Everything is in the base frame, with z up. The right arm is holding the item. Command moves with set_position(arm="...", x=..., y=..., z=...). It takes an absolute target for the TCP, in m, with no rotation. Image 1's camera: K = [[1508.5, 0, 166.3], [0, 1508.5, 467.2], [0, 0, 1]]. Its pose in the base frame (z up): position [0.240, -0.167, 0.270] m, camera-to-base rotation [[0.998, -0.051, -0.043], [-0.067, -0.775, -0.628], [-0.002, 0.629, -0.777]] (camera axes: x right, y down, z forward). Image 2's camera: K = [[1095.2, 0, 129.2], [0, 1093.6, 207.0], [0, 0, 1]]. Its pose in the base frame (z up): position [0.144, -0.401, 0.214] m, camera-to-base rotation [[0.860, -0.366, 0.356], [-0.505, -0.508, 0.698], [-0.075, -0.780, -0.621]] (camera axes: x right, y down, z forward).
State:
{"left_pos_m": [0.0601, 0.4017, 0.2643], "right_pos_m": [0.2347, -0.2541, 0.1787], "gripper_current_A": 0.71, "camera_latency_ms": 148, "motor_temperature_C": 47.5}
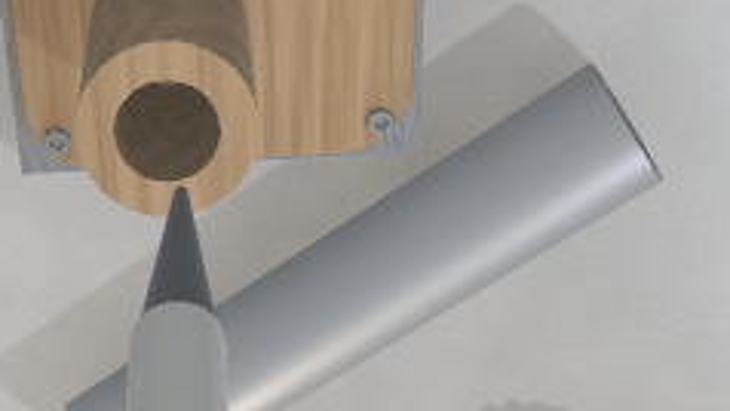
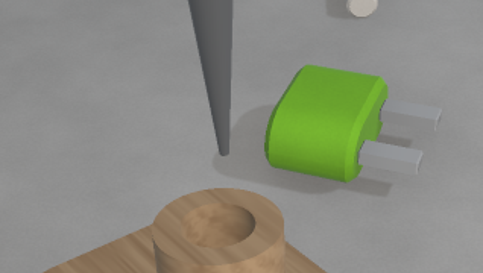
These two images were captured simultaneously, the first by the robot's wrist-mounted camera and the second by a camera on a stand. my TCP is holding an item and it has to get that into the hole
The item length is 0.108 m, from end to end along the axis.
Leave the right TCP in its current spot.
set_position(arm="right", x=0.2347, y=-0.2541, z=0.1787)
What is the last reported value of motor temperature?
47.5 C
